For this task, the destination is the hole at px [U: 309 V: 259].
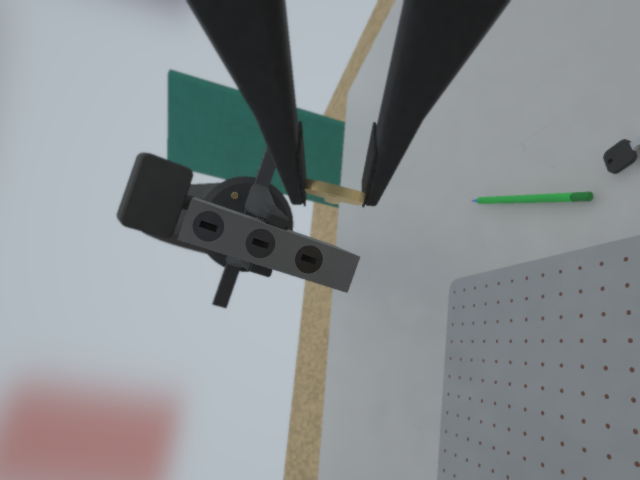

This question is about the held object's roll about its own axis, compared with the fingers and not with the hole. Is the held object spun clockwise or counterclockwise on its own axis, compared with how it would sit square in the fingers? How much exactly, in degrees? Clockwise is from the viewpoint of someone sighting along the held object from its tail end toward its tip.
clockwise, 13°
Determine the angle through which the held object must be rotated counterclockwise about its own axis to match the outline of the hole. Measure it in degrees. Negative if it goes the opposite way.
-6
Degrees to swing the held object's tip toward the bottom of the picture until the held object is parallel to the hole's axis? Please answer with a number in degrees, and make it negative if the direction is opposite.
0
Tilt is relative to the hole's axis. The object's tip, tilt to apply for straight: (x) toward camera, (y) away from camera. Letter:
x
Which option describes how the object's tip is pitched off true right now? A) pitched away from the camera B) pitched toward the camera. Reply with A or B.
A
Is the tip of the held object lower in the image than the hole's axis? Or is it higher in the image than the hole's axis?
higher
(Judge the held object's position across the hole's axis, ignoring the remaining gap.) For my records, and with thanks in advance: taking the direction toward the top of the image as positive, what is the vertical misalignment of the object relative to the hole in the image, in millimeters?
+27.8 mm
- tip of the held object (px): [332, 201]
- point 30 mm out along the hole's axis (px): [327, 272]
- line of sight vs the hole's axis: 16°
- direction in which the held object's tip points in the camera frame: [0.01, -0.02, 1.00]
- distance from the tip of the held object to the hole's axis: 0.0278 m
